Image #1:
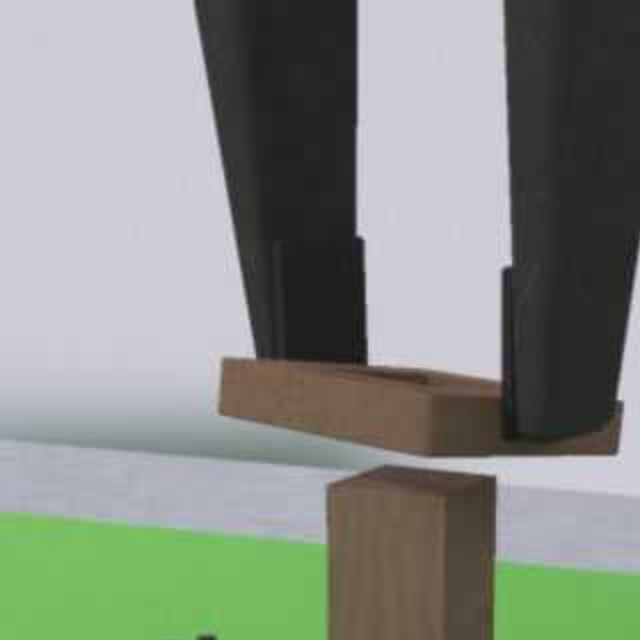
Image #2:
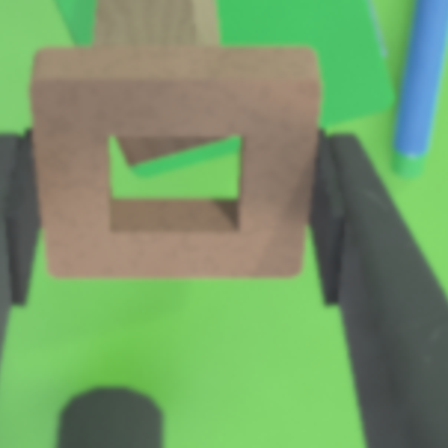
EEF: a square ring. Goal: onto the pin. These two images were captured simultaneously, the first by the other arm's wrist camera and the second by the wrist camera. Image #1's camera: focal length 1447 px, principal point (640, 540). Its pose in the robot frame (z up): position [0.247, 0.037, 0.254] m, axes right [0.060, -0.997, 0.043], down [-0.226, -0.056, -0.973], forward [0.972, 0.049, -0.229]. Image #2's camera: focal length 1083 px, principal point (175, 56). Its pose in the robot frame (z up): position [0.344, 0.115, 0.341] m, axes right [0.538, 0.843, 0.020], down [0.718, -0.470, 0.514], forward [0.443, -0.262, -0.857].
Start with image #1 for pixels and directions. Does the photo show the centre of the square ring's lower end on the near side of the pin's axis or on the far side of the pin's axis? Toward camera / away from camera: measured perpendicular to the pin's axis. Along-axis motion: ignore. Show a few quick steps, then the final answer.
Image #1: leading end at (422, 435), pin at (414, 479)
Image #2: leading end at (174, 150), pin at (161, 110)
Let g be the gap along the axis, d the offset away from image #1's camera, and s the offset to the right in image #1
s ≈ 1.0 mm
In image #1 it looks 5.3 mm out along the axis: 0.98 g + 0.19 d = 5.3
In image #2 it looks 1.7 mm across the axis (right is positive): 0.69 d - 0.72 s = 1.7
Solving: g = 4.7 mm, d = 3.5 mm
So: far side

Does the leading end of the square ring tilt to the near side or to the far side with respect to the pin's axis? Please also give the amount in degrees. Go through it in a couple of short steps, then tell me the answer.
If it were straight, the square ring would be seen about 81° from end-on
It's seen about 84° from end-on
Its rear end leans 84 - 81 = 3° to the far side, so its leading end points to the near side
So: near side, 3 degrees

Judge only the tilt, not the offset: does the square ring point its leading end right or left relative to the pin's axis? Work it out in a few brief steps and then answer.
Leading end at (422, 435)
10 mm back along its center line: (430, 351)
If it were straight, that would be at (423, 351)
The difference has a component of 7.4 px right
At about 8.6 px/mm, that's 7.4 / 8.6 = 0.9 mm
Its rear end leans asin(0.9 / 10) = 5° that way, so its leading end points left
So: left

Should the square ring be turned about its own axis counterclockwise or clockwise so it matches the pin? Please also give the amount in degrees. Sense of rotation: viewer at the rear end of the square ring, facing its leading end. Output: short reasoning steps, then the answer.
Across its leading end, its midline runs from (323, 415) to (533, 457)
Matched to the pin, that would run from (294, 416) to (558, 455)
So it's rolled about 19° clockwise
So: counterclockwise, 19 degrees
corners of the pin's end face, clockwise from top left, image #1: (326, 484), (386, 464), (497, 475), (445, 497)
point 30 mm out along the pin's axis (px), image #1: (416, 218)
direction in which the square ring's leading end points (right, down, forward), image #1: [-0.12, 0.98, 0.15]
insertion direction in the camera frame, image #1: [-0.04, 0.97, 0.23]
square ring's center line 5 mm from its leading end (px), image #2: (175, 177)
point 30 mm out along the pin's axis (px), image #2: (163, 263)
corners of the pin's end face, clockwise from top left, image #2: (89, 81), (196, 49), (230, 138), (127, 167)
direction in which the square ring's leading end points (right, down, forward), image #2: [0.00, -0.60, 0.80]
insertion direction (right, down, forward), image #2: [-0.02, -0.51, 0.86]
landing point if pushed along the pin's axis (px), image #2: (174, 130)
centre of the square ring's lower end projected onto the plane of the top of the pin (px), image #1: (422, 474)
